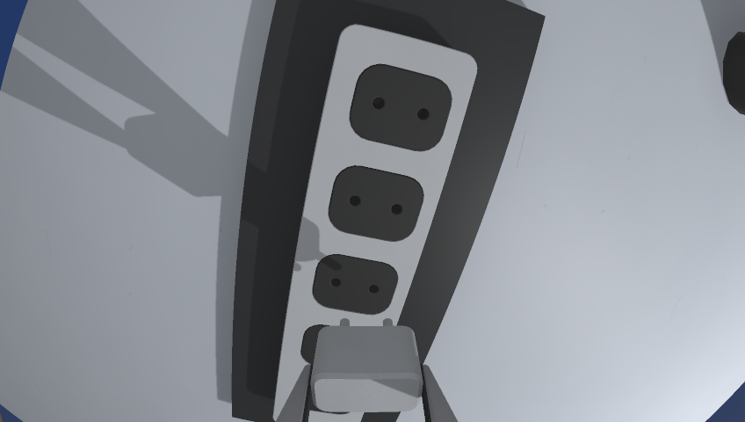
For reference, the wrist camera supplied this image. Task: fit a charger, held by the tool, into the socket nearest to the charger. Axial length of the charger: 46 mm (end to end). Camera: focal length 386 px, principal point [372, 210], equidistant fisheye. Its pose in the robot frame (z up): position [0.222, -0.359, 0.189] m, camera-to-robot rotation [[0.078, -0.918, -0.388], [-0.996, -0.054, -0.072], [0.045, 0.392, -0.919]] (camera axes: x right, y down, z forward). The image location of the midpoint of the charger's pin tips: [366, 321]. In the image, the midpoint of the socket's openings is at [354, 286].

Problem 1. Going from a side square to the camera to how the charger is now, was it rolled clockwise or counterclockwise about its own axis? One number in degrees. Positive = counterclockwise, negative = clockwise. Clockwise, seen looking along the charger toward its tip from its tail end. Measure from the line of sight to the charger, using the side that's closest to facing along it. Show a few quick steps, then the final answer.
Across its tip, its midline runs from [340, 321] to [392, 321]
Square to the camera, that would run from [340, 321] to [392, 321]
So it's rolled about 0°
So: 0
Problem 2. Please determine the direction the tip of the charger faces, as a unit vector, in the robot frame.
[-0.07, -0.03, -1.00]
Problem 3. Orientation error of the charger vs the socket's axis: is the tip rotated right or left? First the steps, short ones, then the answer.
Tip at [366, 321]
30 mm back along its center line: [366, 366]
If it were straight, that would be at [368, 370]
The difference has a component of 2.2 px left
At about 2.62 px/mm, that's 2.2 / 2.62 = 0.8 mm
Its tail end leans asin(0.8 / 30) = 2° that way, so its tip points right
So: Right
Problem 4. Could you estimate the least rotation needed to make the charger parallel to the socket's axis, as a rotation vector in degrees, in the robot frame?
[2, -4, 0]
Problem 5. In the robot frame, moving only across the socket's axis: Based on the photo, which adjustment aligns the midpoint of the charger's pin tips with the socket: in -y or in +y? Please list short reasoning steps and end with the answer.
Move right ≈ -4.9 mm, along [0.09, -1.00, 0.00]
Move away from the camera ≈ -4.2 mm, along [-1.00, -0.09, 0.00]
y: -4.9 × -1.0 + -4.2 × -0.09 = 5.3 mm
So: +y
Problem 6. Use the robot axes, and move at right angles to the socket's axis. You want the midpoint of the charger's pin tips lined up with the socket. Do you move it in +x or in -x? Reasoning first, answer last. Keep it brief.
Move right ≈ -4.9 mm, along [0.09, -1.00, 0.00]
Move away from the camera ≈ -4.2 mm, along [-1.00, -0.09, 0.00]
x: -4.9 × 0.09 + -4.2 × -1.0 = 3.8 mm
So: +x
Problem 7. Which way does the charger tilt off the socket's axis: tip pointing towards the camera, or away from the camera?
Away
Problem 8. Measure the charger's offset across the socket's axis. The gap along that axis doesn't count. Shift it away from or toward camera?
Toward
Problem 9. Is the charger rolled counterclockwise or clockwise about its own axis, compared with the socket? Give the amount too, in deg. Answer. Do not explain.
Counterclockwise, 13°
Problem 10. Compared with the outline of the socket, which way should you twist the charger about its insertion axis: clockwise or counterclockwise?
Twist it clockwise.
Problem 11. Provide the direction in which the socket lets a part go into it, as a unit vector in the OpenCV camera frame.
[-0.05, -0.39, 0.92]
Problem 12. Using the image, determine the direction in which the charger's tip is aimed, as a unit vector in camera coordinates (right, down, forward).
[-0.02, -0.33, 0.95]
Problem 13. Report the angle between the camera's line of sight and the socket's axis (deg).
34°
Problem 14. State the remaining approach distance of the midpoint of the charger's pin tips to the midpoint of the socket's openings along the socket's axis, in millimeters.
22.5 mm
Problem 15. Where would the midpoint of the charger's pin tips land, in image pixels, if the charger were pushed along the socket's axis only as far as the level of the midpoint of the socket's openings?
[364, 292]
